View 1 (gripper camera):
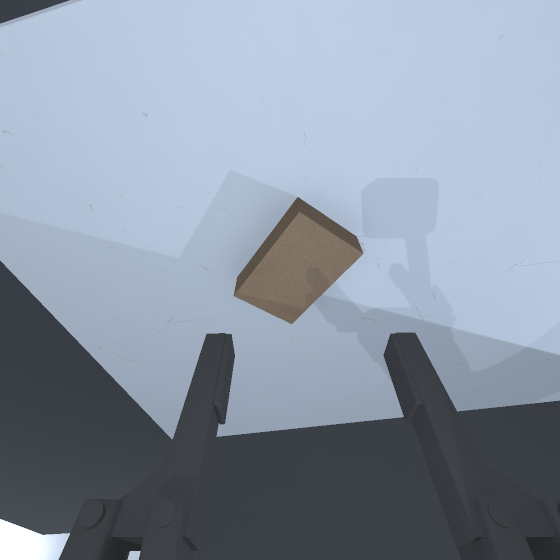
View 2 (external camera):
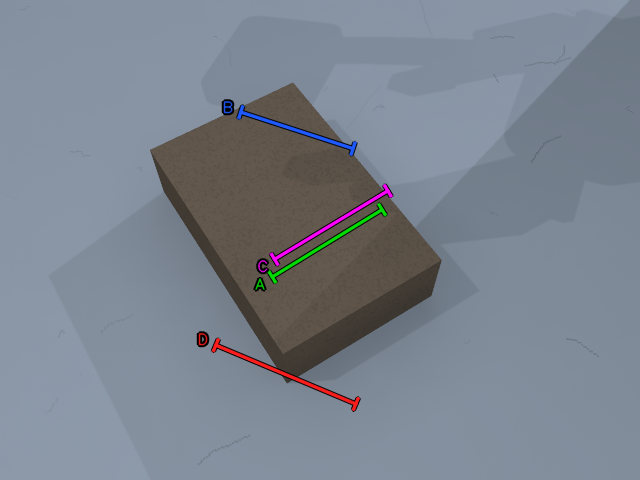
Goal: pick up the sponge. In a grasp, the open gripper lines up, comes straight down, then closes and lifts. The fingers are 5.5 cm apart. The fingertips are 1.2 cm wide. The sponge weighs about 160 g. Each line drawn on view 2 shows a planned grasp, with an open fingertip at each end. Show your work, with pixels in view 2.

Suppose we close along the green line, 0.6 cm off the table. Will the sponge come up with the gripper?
Open fingertips: (272, 276) and (382, 209)
Way in: a finger hits the sponge at (275, 259).
Answer: No.
